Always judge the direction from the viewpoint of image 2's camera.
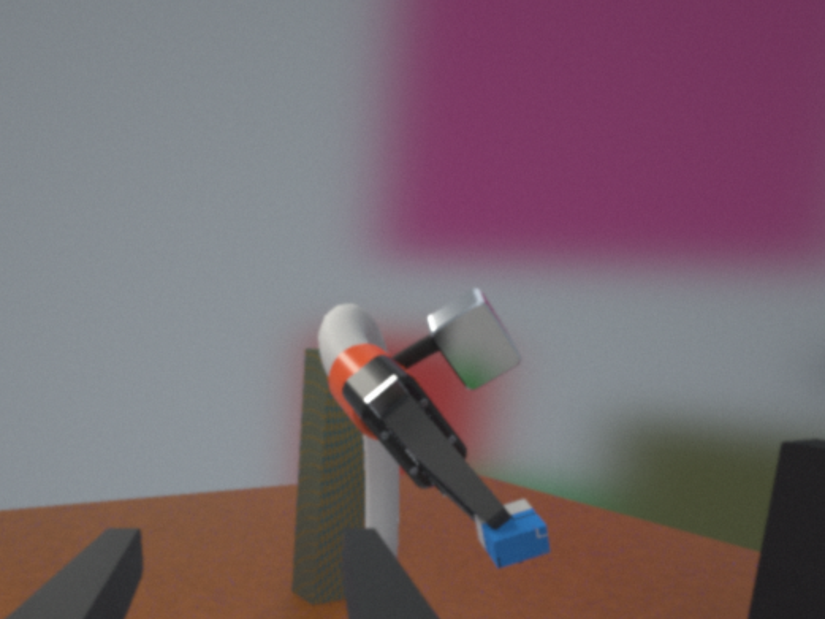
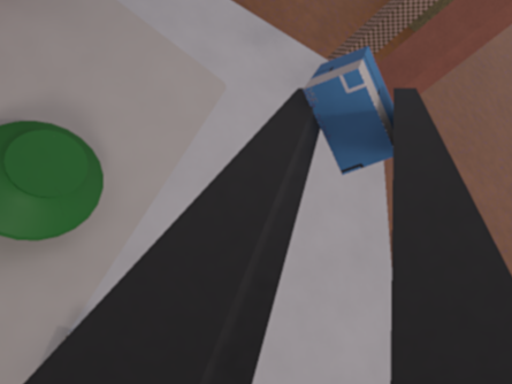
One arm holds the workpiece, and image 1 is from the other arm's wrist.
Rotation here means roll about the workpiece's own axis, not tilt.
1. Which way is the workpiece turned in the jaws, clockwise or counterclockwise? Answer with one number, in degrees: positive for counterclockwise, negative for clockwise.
22
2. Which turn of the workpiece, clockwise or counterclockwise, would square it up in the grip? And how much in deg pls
22 degrees clockwise
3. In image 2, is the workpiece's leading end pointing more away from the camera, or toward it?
Away
